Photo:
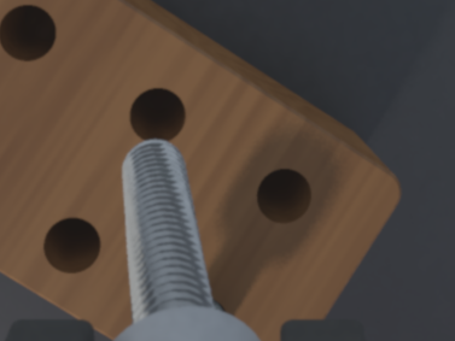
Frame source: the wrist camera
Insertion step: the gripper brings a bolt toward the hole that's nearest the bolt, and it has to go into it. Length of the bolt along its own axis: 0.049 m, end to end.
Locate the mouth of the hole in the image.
[157, 115]
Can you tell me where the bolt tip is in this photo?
[153, 166]
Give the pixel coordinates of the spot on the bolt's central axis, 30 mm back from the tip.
[171, 301]
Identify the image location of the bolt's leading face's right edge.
[184, 165]
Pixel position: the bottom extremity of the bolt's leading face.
[153, 194]
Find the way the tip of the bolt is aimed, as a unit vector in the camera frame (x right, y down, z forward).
[-0.17, -0.21, 0.96]
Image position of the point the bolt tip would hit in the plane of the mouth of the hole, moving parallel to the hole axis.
[155, 115]
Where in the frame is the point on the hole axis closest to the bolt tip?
[156, 166]
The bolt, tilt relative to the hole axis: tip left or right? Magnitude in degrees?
left, 4 degrees
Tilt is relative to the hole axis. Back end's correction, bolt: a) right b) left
b
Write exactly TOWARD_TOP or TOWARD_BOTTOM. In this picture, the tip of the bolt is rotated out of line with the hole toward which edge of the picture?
TOWARD_TOP
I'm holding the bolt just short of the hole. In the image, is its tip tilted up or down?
Up
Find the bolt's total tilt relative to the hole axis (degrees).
12 degrees
